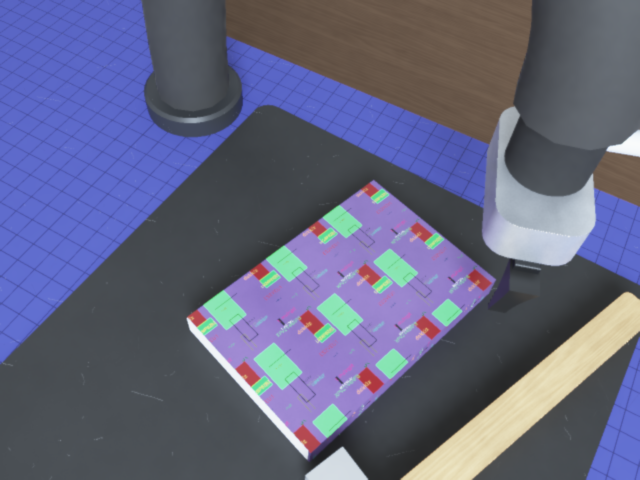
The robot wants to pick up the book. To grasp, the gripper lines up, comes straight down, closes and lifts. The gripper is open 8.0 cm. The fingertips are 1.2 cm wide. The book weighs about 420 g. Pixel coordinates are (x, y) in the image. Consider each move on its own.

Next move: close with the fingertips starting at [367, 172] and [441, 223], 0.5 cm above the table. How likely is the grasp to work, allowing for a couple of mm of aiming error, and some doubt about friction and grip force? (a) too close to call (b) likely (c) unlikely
c

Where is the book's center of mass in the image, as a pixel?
[345, 304]

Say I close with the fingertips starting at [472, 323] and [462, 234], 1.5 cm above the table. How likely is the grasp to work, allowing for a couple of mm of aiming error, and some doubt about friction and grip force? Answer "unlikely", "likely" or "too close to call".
unlikely
